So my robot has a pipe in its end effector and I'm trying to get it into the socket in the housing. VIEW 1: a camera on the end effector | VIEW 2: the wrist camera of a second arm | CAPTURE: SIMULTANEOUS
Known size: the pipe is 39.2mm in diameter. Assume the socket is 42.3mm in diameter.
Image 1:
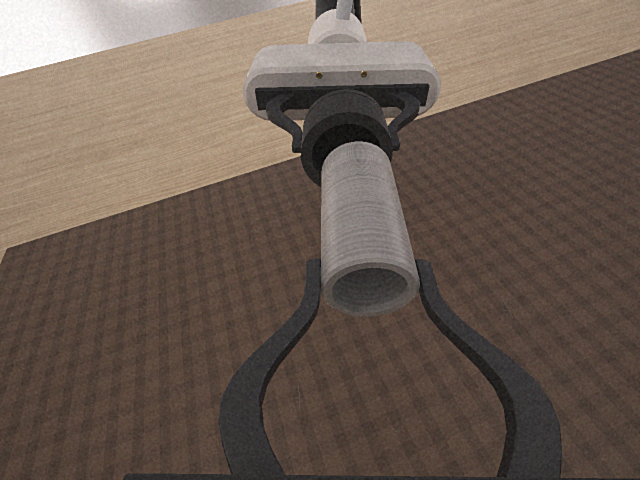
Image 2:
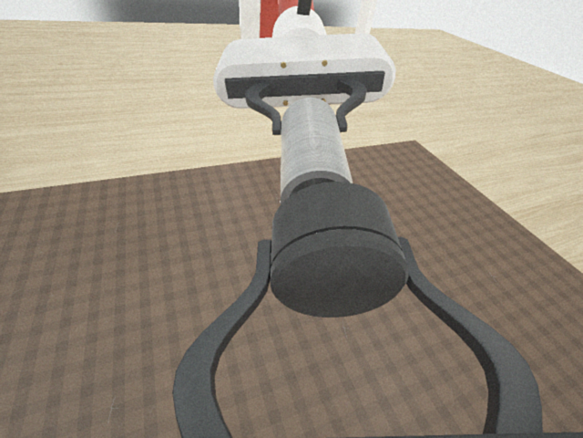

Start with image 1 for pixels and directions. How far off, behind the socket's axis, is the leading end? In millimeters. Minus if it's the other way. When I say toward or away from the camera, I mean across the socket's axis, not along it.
-0.2

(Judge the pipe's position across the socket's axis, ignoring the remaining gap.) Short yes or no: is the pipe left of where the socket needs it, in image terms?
No

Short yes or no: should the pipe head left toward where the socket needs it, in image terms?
Yes

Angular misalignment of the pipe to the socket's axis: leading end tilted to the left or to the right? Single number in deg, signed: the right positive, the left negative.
0

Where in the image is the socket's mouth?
(346, 156)

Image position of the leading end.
(356, 172)

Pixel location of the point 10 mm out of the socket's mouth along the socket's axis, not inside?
(347, 166)

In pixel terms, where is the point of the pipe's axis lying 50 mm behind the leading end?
(363, 235)

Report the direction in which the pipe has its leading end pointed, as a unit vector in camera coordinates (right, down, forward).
[0.01, -0.72, 0.69]

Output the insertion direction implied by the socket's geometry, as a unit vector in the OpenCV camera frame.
[0.01, -0.72, 0.69]

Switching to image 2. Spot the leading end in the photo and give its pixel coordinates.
(317, 201)

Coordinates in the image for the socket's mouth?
(330, 227)

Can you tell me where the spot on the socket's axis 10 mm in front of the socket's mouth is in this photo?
(327, 212)

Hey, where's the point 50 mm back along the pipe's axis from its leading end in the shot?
(311, 148)

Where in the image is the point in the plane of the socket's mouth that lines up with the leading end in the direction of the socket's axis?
(320, 226)

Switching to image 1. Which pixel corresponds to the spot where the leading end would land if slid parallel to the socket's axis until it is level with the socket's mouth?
(354, 155)
